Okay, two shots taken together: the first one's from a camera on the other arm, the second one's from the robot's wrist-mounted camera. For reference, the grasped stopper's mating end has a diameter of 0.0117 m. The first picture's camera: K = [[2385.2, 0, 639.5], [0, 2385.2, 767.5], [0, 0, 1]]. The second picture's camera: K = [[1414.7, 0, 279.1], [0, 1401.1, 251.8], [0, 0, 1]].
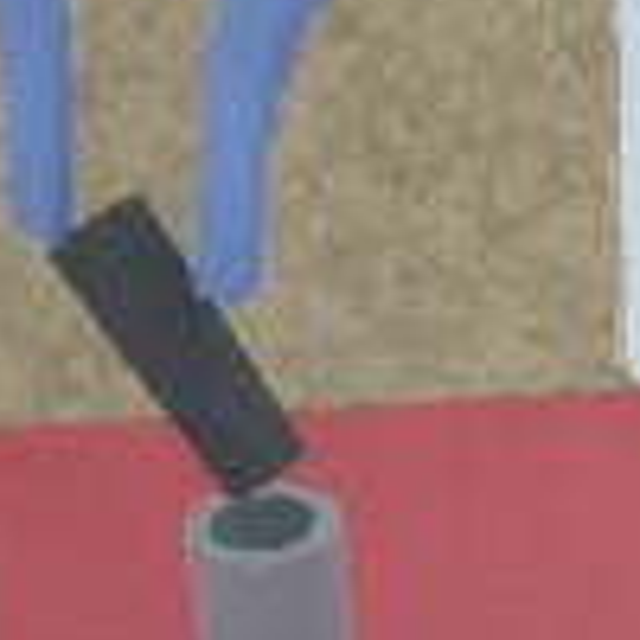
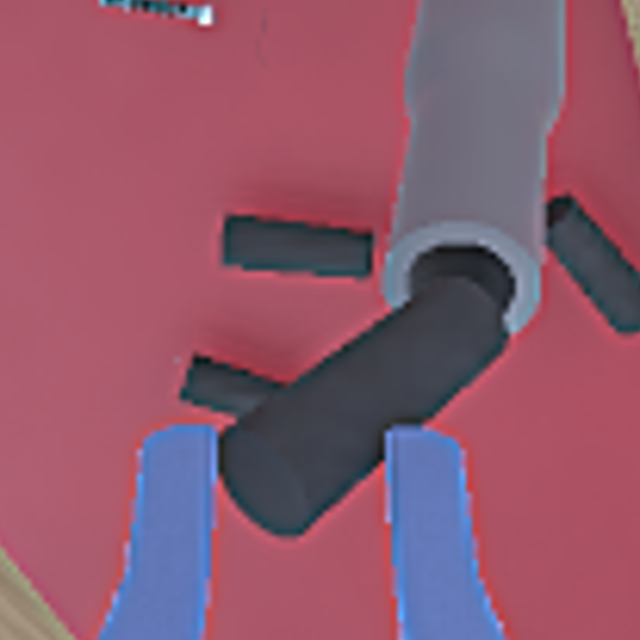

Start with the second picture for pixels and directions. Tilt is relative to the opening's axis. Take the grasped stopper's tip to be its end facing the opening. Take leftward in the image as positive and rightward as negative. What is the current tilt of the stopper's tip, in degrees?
-32°

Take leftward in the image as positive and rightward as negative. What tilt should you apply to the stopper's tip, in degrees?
32°

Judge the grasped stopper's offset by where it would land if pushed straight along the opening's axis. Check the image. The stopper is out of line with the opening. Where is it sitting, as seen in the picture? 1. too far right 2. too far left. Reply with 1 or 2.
1

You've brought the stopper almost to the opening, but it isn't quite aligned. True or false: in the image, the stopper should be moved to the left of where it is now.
True
